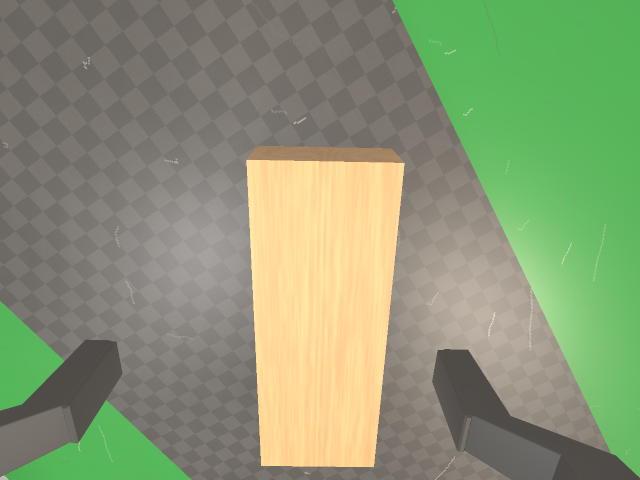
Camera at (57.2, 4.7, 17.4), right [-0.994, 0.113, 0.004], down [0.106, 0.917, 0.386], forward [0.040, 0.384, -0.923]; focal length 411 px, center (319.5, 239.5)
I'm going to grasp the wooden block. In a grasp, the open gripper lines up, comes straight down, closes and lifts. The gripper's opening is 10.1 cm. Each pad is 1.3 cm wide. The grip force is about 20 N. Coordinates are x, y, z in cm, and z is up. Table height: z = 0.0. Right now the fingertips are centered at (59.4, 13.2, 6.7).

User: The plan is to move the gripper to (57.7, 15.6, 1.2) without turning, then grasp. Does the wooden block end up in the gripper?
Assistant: Yes

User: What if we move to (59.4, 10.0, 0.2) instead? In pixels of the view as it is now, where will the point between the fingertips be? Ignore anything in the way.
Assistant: (280, 206)

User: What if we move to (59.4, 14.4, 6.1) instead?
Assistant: (285, 377)
